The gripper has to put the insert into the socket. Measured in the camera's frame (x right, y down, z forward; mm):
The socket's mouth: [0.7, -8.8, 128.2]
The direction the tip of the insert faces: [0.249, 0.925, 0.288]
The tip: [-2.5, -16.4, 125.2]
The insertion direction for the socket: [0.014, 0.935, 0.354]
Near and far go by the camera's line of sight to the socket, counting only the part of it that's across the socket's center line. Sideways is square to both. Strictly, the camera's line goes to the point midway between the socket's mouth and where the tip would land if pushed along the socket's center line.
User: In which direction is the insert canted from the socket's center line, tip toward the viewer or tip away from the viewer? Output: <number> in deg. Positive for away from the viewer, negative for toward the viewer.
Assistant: -3.5
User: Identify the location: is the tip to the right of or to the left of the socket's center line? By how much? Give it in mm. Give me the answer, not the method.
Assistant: Left, 3.1 mm
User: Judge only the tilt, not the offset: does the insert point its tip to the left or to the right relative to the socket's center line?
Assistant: Right
